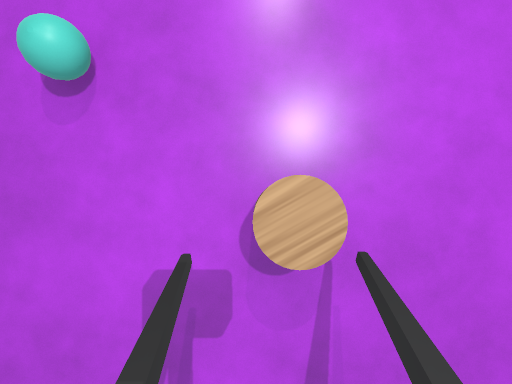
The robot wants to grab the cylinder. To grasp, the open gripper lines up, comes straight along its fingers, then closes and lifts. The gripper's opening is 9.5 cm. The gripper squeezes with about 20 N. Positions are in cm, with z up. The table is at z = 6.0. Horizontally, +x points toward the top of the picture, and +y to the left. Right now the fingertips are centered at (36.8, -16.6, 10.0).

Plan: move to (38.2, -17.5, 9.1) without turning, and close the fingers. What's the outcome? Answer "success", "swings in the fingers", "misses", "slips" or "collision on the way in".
success

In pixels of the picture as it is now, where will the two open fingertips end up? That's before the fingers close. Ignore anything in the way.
(209, 229) and (364, 228)

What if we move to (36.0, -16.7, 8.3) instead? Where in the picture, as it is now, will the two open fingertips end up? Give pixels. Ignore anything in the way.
(200, 263) and (347, 262)
